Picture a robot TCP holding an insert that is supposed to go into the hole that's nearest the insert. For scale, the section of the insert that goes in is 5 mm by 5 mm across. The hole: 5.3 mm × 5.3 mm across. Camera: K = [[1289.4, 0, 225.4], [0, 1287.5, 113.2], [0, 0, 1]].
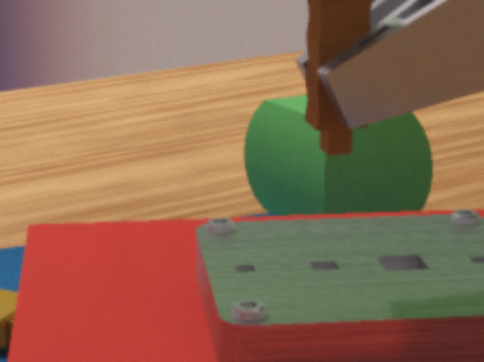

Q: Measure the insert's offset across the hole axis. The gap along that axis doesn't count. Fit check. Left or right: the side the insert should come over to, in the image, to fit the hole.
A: Left

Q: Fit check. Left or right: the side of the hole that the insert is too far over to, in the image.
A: Right

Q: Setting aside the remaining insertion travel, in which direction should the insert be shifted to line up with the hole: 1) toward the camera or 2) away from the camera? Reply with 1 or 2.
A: 2

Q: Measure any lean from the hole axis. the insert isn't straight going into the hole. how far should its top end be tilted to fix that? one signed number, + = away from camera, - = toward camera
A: +4°

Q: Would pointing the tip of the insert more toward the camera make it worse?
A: No

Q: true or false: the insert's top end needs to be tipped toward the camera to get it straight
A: false
